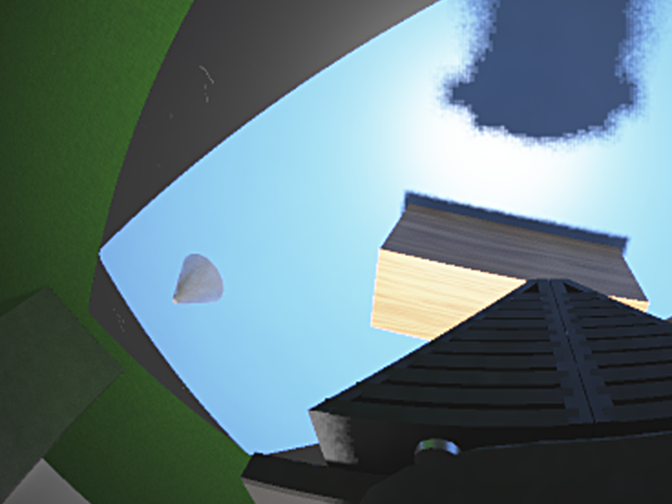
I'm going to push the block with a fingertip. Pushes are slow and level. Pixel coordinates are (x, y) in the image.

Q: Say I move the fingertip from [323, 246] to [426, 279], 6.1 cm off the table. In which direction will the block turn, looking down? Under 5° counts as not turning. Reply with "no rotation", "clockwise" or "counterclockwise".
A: no rotation
